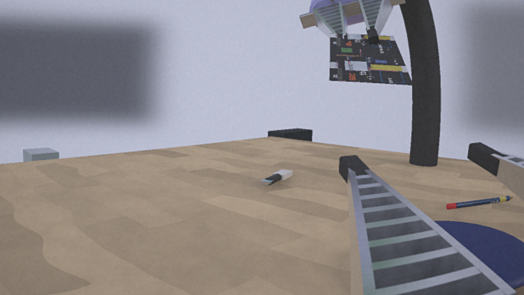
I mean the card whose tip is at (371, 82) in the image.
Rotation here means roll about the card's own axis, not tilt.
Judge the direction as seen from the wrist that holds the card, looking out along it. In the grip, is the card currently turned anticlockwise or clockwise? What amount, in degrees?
Anticlockwise, 17°

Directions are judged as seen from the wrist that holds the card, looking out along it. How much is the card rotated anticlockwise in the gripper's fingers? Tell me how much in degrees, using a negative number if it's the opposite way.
17

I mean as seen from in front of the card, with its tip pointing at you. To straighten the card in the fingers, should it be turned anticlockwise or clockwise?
Anticlockwise

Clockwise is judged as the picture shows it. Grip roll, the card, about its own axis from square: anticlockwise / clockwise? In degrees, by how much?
Clockwise, 17°
